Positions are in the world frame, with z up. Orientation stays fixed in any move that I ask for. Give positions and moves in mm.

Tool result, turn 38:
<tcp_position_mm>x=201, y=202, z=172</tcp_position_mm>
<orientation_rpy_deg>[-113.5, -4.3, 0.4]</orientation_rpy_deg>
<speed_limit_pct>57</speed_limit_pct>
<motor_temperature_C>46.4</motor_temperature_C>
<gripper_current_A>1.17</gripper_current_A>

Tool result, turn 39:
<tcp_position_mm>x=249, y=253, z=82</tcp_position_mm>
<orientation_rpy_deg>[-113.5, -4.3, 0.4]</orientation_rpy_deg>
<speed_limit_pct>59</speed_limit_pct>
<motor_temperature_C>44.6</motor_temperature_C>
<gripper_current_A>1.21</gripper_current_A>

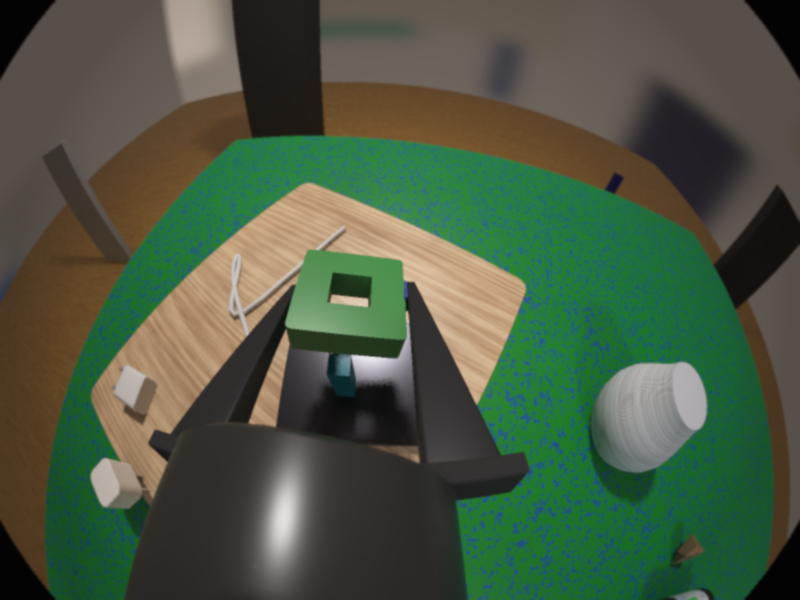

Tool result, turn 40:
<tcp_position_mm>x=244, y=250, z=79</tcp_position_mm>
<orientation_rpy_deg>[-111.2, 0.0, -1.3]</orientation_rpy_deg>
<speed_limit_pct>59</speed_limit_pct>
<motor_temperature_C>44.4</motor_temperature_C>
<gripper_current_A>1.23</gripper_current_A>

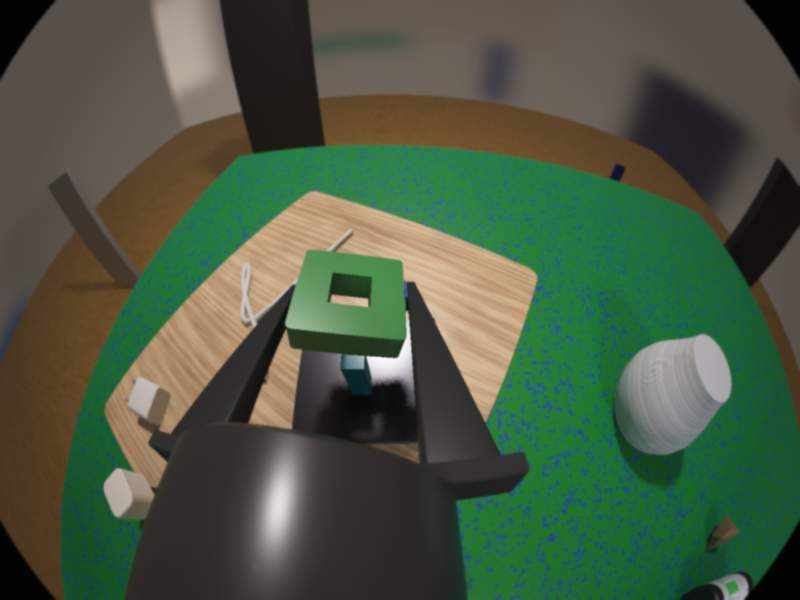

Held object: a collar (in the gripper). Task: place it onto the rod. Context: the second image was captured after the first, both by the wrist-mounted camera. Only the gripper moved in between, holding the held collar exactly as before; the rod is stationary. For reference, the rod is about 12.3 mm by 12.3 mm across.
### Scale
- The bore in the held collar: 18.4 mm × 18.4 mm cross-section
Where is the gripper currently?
x=244, y=250, z=79

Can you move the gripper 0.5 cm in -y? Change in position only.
x=0, y=-5, z=0

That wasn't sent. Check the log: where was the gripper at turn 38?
x=201, y=202, z=172
